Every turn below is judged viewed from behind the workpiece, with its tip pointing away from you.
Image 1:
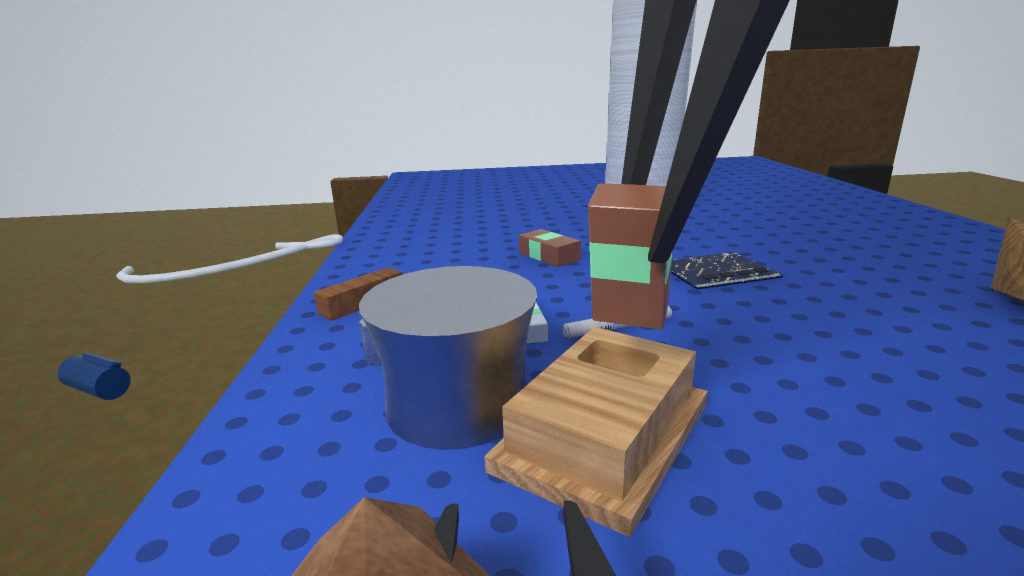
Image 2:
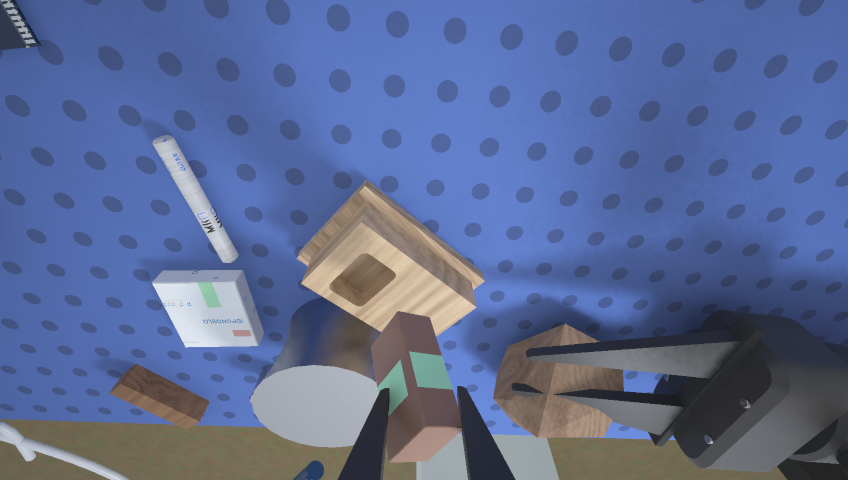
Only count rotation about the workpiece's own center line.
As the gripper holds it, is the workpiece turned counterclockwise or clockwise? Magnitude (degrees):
32.1 degrees clockwise
